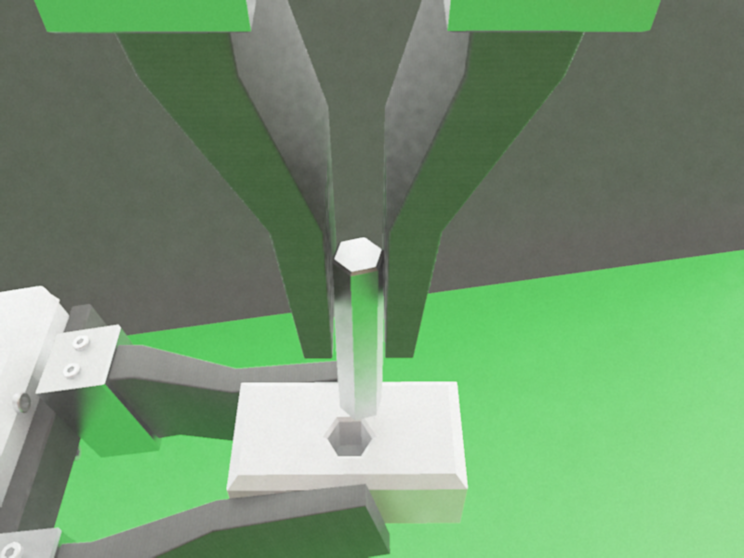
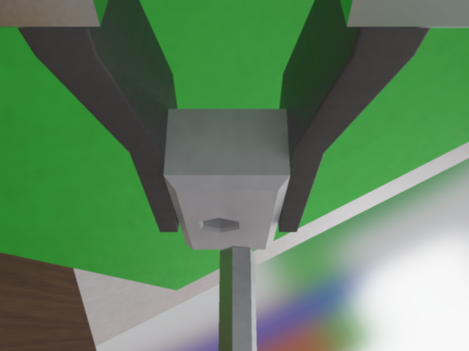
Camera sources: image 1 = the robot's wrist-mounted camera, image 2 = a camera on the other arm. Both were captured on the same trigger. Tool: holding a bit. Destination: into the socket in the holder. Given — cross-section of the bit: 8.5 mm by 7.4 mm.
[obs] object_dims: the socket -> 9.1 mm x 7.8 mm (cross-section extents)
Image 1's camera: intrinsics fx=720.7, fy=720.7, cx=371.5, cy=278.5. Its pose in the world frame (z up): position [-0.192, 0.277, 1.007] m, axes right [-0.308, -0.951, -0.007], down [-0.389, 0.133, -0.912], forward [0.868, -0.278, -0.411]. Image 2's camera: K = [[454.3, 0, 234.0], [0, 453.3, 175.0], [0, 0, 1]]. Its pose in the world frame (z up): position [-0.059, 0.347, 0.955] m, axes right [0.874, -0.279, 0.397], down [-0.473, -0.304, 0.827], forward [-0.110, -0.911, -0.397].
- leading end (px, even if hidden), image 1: (360, 403)
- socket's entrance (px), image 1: (349, 436)
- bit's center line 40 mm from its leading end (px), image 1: (358, 262)
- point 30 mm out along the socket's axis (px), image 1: (345, 344)
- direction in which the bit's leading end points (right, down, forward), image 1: [0.00, 0.67, 0.74]
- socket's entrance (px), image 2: (219, 225)
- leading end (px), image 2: (237, 250)
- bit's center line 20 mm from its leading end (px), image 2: (237, 339)
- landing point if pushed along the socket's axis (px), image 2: (237, 228)
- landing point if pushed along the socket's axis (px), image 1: (361, 418)
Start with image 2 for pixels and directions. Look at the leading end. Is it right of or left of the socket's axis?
right
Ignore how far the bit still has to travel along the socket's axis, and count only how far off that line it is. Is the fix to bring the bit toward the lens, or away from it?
Toward the lens, 2.2 mm.
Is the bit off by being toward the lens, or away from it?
Away from the lens, 2.2 mm.
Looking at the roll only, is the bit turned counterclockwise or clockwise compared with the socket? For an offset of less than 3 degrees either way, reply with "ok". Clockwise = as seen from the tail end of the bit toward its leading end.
counterclockwise
